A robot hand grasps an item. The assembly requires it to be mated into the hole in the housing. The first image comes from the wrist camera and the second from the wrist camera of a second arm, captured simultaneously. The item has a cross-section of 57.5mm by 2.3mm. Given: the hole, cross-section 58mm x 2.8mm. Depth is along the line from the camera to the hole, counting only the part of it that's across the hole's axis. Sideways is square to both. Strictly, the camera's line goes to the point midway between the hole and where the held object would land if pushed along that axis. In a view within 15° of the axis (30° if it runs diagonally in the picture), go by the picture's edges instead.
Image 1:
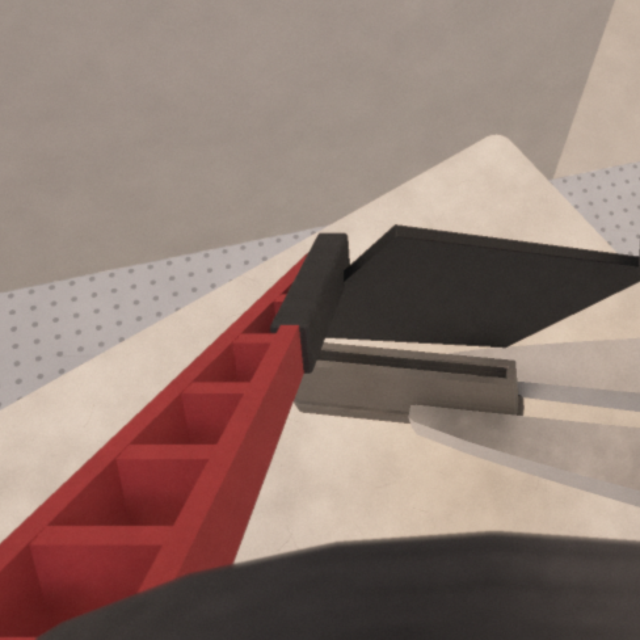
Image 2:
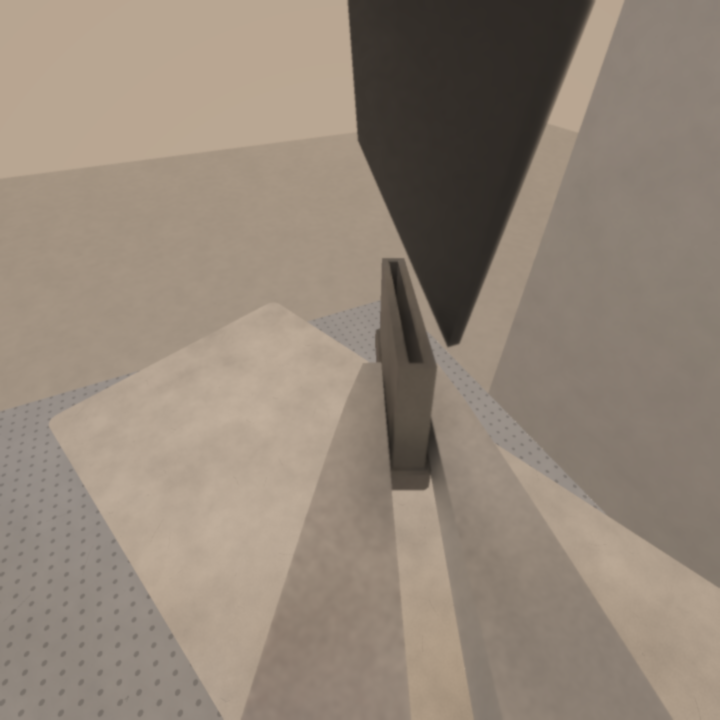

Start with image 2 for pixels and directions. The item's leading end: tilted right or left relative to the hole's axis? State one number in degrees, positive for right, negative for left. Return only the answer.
0

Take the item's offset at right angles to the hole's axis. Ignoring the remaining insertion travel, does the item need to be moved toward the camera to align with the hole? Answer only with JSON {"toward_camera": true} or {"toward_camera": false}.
{"toward_camera": false}

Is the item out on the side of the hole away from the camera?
No

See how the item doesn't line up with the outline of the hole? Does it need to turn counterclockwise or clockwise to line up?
clockwise

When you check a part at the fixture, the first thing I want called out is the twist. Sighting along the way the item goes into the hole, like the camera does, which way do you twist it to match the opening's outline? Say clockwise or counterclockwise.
clockwise

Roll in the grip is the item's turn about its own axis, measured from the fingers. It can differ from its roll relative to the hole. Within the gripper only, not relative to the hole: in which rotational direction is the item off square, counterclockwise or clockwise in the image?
Counterclockwise

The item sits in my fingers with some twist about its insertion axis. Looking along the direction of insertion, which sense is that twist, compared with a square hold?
Counterclockwise

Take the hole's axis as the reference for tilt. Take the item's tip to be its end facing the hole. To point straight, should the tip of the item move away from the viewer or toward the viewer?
toward

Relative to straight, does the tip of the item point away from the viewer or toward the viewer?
away
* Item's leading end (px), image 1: [401, 337]
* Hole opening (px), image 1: [393, 361]
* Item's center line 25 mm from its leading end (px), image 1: [450, 307]
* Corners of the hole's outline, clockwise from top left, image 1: [286, 346], [507, 367], [505, 377], [283, 355]
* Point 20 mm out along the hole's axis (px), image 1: [381, 325]
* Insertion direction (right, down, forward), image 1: [0.05, 0.52, 0.85]
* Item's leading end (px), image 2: [401, 228]
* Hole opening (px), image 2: [402, 297]
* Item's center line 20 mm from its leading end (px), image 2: [405, 142]
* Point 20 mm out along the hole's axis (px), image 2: [407, 212]
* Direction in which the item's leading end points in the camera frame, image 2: [0.06, 0.40, 0.92]
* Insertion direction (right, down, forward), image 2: [0.00, 0.84, 0.54]
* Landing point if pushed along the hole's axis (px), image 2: [397, 306]
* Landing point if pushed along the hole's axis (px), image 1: [411, 368]

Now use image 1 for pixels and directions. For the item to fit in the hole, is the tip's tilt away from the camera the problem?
Yes

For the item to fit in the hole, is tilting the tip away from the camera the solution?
No
